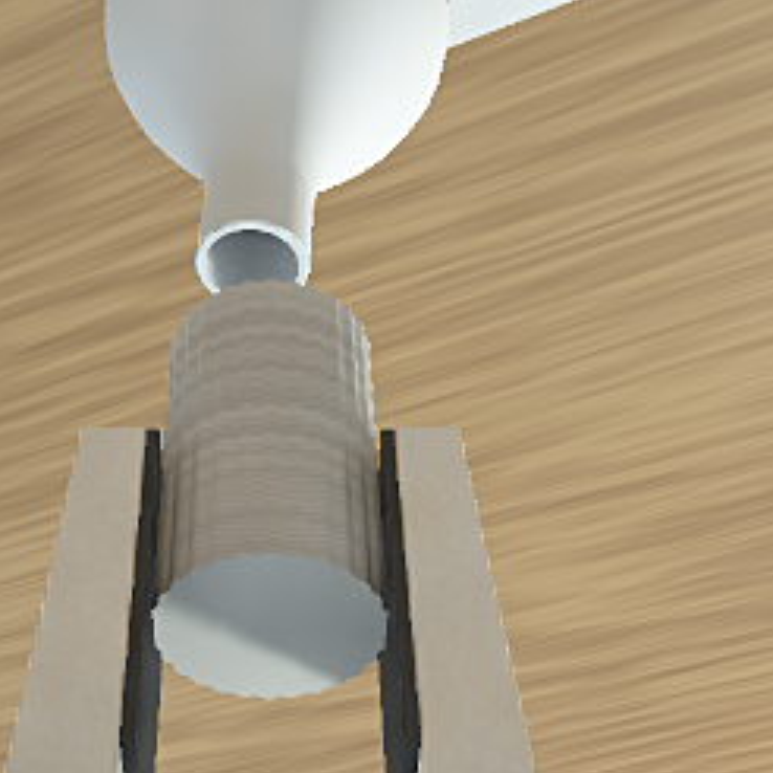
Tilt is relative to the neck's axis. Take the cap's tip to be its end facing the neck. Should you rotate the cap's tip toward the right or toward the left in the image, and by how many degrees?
Toward the right, 3.2°
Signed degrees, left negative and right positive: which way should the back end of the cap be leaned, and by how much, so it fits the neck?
-3.2°
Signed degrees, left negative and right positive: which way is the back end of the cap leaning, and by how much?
+3.2°
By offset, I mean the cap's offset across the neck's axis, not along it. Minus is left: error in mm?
2.5 mm
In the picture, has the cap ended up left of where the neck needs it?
No
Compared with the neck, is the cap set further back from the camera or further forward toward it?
Further back
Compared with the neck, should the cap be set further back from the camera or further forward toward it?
Further forward
